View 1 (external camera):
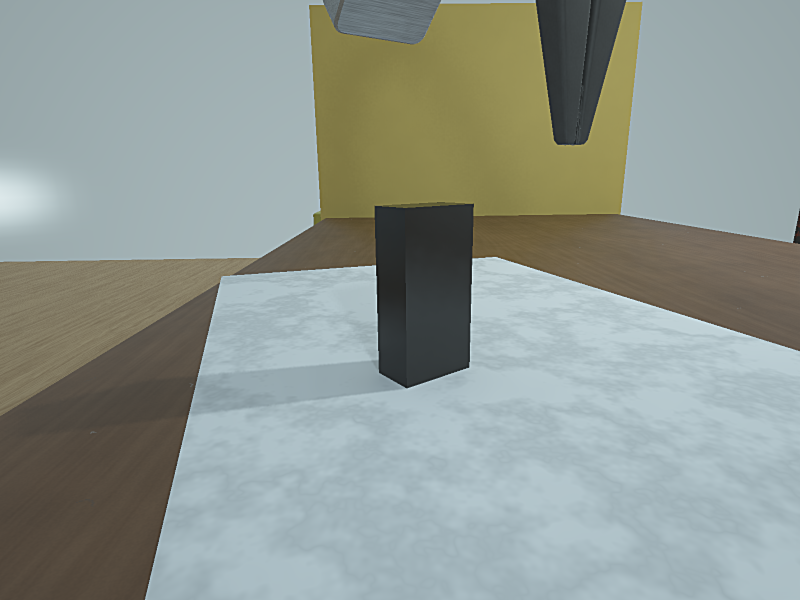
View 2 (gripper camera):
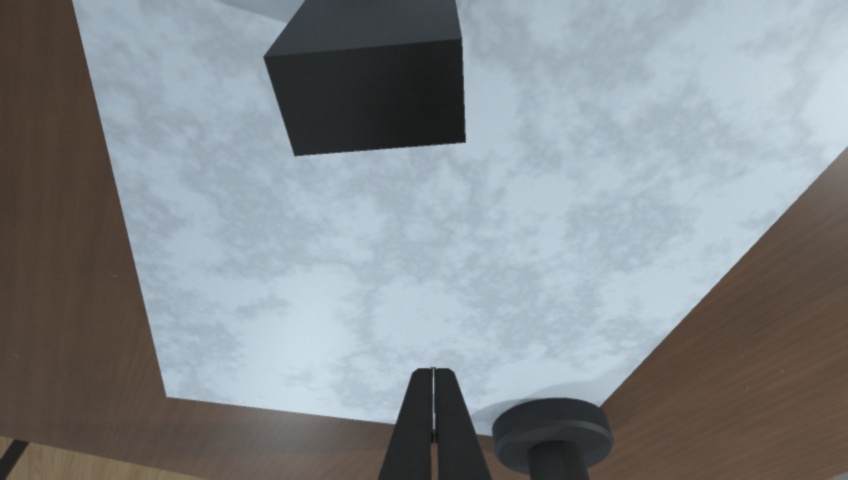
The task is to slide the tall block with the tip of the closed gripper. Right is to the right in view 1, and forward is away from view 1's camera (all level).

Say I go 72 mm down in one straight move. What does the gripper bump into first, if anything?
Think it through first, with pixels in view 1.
Path of the gripper's tip: (570, 144) to (555, 341)
Height above the table: 105 mm to 33 mm
Nothing is in the way.
Answer: Nothing
